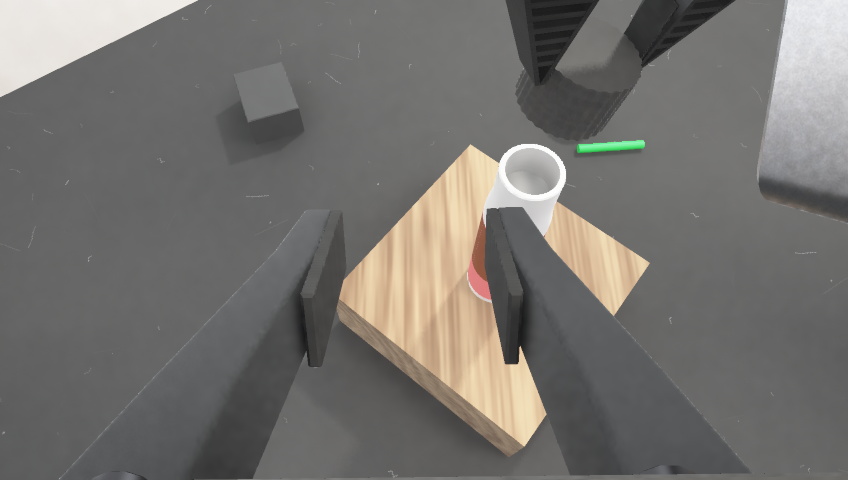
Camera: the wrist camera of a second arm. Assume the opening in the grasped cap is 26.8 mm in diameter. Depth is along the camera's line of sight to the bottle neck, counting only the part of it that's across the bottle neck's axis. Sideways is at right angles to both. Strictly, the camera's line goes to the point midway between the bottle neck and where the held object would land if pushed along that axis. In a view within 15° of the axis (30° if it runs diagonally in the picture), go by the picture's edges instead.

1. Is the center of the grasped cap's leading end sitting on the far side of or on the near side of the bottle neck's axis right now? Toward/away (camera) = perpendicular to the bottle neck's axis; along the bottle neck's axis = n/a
Far side
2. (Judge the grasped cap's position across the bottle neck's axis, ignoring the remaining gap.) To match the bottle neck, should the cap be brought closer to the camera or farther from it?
Closer
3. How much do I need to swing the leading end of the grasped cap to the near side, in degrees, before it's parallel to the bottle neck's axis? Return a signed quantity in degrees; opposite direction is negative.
-7
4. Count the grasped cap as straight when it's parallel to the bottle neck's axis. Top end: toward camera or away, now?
away
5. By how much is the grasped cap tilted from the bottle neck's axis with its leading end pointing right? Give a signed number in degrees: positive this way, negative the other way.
-8
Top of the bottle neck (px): (532, 171)
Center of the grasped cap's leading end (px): (562, 101)
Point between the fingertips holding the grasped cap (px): (582, 64)
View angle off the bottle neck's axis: 35°
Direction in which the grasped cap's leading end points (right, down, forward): [-0.21, 0.48, 0.85]
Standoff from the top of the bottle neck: 34.4 mm
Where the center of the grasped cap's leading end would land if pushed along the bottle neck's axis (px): (540, 160)
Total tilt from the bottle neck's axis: 11°
